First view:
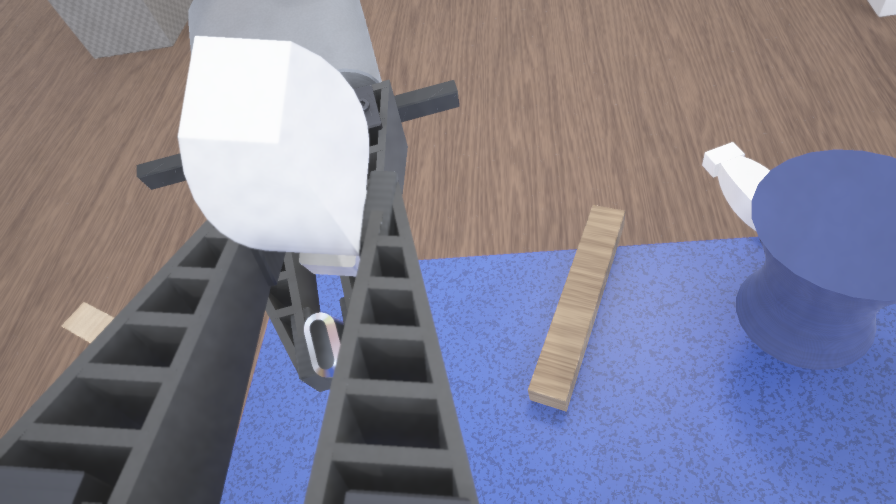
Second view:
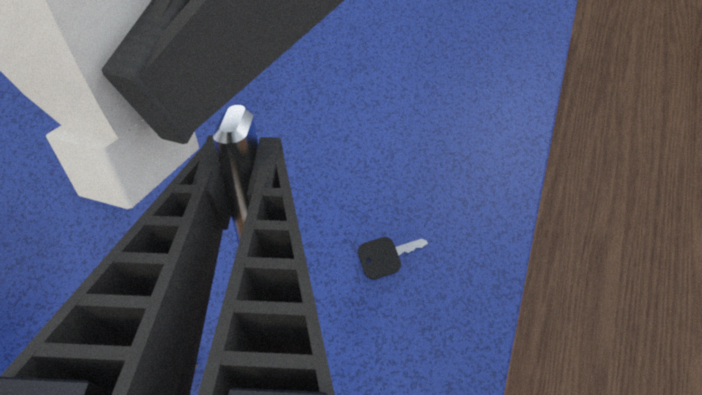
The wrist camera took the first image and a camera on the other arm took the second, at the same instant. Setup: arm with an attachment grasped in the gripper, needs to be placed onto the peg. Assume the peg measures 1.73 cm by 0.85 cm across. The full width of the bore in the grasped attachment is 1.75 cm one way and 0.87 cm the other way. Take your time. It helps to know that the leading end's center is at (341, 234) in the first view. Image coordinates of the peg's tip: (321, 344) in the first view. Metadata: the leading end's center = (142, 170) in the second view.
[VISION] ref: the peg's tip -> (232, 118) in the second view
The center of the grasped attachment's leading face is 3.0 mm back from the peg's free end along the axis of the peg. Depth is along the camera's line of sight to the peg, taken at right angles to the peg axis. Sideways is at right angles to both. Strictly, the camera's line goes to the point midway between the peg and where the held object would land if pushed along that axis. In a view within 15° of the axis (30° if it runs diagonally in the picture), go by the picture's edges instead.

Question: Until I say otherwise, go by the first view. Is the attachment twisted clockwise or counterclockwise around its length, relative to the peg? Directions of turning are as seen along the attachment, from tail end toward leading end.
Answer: Clockwise
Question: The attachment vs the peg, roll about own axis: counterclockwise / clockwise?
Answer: Clockwise
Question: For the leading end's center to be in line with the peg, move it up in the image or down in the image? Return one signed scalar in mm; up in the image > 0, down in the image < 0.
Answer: -29
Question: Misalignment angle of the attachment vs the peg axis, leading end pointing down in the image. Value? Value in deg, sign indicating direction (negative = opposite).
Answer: 0
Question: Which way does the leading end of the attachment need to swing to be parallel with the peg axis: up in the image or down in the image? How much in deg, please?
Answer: 0°
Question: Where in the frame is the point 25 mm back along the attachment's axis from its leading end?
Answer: (321, 207)
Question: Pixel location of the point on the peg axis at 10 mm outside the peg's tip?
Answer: (311, 341)
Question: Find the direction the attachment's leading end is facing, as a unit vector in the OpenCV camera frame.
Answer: [-0.01, 0.21, 0.98]
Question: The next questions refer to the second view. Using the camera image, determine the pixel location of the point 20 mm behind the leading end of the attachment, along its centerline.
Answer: (106, 81)
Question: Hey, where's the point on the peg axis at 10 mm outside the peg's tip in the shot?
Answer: (225, 82)
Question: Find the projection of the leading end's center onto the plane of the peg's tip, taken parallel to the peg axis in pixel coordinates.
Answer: (146, 181)
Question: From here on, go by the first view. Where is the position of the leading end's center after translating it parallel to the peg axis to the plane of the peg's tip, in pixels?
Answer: (343, 236)
